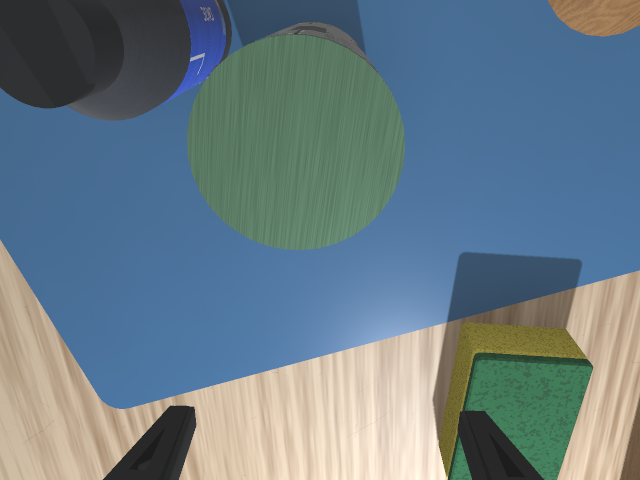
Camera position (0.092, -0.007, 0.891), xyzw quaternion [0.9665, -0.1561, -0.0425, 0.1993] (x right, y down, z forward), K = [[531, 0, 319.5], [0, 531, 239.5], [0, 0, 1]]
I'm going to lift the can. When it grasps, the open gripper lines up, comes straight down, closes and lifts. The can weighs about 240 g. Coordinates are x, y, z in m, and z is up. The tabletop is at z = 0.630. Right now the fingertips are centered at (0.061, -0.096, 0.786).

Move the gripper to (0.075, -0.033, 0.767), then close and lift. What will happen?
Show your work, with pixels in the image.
Open fingertips: (157, 145) and (436, 147)
Their height above the table: 0.137 m
Way in: clear.
Between the pads: nothing. They close 0.003 m short of it.
Answer: The fingers miss it, and close on air.
